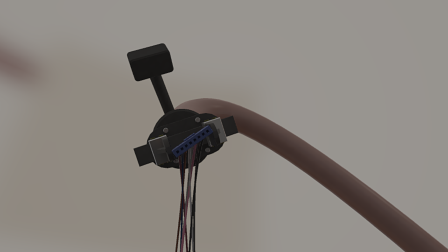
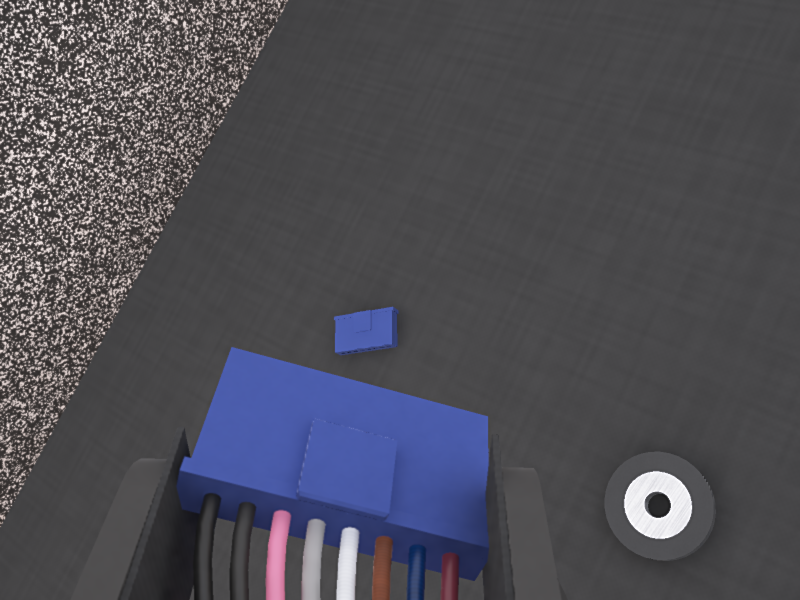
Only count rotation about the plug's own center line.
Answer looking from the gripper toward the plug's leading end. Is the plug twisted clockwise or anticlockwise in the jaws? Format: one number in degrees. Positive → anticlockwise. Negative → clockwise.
-16

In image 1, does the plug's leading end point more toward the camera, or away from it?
toward

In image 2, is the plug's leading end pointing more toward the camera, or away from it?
away
